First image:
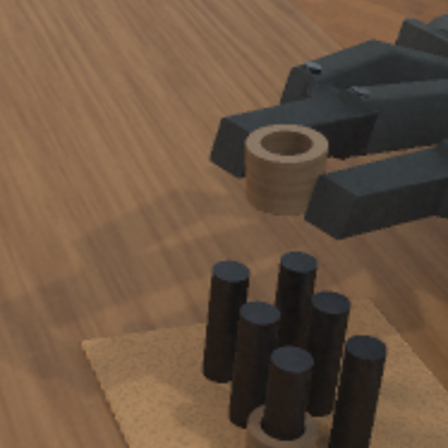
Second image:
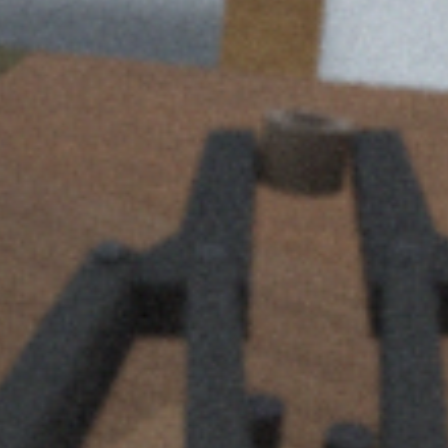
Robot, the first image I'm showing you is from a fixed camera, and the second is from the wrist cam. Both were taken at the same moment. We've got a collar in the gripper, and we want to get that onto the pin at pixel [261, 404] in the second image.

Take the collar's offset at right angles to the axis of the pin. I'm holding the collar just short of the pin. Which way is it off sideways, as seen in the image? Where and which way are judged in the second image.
Right.
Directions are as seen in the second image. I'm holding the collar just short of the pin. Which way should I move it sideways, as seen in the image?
Left.
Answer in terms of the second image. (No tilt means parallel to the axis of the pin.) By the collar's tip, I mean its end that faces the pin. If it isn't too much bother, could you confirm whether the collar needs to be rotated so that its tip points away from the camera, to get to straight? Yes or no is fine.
Yes
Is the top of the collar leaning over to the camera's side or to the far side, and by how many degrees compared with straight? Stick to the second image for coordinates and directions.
To the far side, 4 degrees.
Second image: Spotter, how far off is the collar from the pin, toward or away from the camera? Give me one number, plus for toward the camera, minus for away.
-7.4 mm
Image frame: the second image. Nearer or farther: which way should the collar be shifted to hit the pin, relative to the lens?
Nearer
